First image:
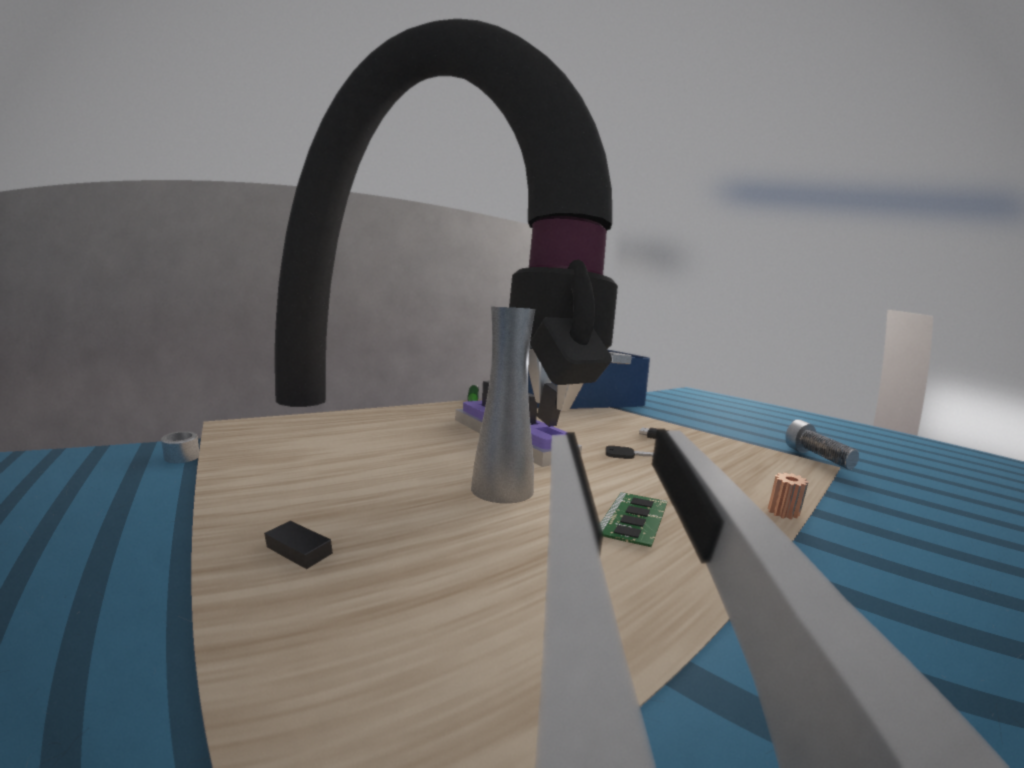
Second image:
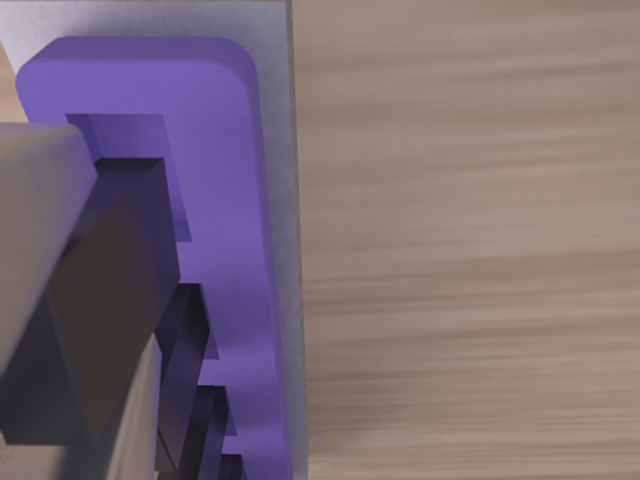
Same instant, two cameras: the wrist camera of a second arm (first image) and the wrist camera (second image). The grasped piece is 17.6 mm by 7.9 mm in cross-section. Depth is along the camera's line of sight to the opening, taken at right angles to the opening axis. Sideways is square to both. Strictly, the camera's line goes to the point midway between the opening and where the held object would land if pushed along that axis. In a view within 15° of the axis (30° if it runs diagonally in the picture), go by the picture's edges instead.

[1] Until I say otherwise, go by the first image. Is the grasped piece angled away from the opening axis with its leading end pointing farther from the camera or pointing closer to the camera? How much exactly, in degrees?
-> farther, 12 degrees

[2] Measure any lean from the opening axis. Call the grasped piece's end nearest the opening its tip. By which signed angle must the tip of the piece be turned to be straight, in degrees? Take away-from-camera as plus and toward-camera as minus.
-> -12°

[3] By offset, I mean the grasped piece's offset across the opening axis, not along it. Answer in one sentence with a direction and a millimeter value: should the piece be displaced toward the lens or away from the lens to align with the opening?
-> It should be displaced 2.5 mm away from the lens.

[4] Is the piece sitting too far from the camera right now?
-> No

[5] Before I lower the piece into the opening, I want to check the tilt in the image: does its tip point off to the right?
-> No
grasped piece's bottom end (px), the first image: [546, 421]
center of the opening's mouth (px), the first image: [549, 430]
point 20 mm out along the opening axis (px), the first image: [551, 406]
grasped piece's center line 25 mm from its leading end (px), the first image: [553, 393]
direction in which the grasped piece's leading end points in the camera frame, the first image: [-0.19, 0.91, 0.37]
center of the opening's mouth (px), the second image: [135, 184]
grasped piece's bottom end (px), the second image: [144, 220]
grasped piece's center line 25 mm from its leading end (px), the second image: [52, 333]
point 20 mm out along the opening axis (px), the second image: [83, 282]
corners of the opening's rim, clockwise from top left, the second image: [64, 113], [162, 114], [192, 242], [112, 241]
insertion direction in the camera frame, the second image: [0.02, -0.66, 0.75]
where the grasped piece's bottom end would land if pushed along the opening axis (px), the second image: [160, 184]
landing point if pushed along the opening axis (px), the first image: [545, 431]
